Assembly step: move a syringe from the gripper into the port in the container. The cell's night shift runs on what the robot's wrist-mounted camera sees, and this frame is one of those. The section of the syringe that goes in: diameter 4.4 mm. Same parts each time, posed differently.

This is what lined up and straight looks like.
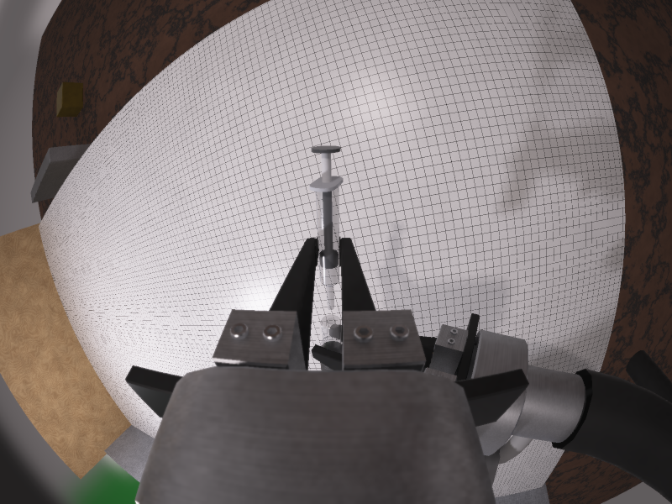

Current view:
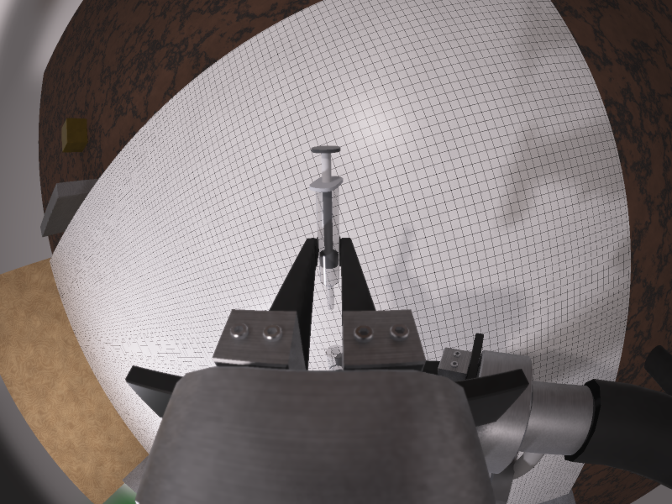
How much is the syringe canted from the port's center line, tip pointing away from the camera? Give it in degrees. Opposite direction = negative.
5.2
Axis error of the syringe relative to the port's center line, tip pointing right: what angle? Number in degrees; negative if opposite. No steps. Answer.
-4.1
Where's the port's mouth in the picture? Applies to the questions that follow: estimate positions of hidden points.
(335, 351)
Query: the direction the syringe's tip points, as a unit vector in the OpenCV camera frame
[0.01, 0.86, 0.51]
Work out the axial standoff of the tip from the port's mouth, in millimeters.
28 mm

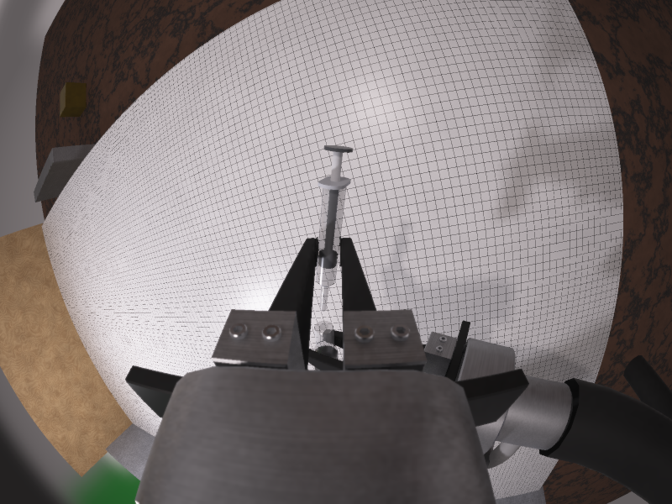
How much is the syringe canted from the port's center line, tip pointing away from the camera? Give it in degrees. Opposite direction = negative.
-1.9
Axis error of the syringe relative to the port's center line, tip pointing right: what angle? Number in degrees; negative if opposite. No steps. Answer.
-6.5
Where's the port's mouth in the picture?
(323, 326)
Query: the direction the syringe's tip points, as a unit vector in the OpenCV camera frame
[-0.10, 0.88, 0.47]
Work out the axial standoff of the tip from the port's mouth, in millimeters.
18 mm

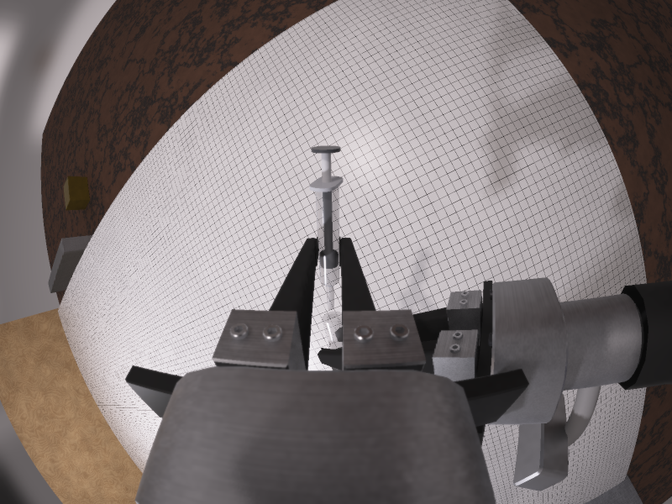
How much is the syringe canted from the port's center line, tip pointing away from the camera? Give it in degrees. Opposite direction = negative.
15.7
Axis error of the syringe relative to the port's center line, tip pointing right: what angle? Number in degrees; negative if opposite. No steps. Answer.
-9.5
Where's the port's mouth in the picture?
(331, 316)
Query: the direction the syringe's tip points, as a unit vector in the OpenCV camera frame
[0.01, 0.86, 0.51]
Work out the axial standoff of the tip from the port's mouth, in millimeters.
2 mm
